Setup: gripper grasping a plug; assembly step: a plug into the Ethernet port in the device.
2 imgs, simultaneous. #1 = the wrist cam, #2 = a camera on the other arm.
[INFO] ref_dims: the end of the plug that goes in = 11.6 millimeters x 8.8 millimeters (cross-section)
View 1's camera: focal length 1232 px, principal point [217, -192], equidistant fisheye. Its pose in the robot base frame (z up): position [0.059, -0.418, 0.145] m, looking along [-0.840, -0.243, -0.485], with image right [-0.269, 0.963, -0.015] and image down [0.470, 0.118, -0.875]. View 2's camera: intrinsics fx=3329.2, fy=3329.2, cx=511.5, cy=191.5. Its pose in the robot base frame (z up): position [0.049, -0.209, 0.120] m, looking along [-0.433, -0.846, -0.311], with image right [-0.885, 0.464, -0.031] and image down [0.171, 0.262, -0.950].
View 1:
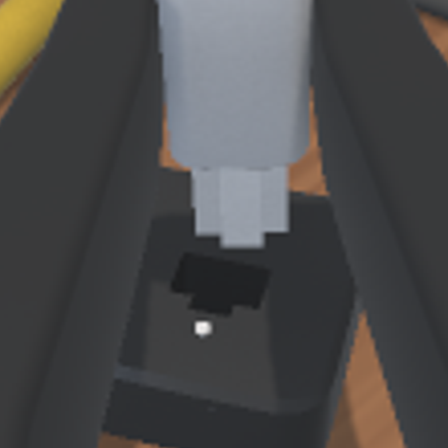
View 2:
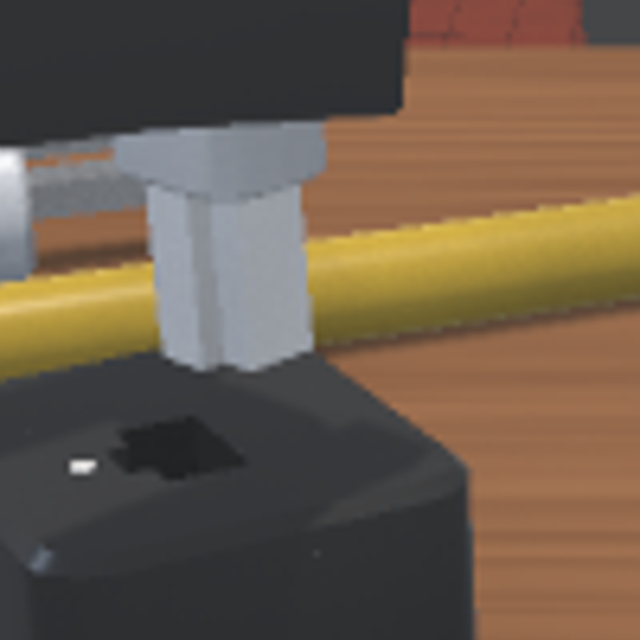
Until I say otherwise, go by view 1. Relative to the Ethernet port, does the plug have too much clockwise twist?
No.
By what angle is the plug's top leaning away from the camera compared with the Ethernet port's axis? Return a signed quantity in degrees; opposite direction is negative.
-1
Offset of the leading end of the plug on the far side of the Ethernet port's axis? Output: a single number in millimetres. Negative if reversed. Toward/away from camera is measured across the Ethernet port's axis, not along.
4
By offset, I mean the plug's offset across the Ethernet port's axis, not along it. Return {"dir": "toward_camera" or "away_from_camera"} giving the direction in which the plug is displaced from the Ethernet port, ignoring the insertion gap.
{"dir": "away_from_camera"}
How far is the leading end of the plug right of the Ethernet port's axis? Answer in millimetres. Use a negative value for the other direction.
3
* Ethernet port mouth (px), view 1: [220, 280]
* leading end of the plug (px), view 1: [241, 215]
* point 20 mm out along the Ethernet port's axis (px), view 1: [218, 177]
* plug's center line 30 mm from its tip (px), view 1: [236, 43]
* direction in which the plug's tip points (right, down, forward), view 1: [0.03, 0.86, 0.50]
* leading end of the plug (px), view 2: [236, 346]
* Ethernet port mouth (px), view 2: [181, 448]
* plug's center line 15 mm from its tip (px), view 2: [220, 171]
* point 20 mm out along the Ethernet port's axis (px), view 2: [166, 216]
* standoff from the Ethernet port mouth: 8 mm
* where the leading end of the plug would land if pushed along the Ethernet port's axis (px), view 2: [242, 442]
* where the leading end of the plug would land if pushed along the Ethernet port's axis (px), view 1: [241, 256]
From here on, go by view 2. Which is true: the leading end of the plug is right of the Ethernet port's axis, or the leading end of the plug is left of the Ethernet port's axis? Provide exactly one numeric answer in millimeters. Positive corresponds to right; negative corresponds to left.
5
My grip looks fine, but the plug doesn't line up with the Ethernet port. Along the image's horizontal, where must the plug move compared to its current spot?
To the left of it.
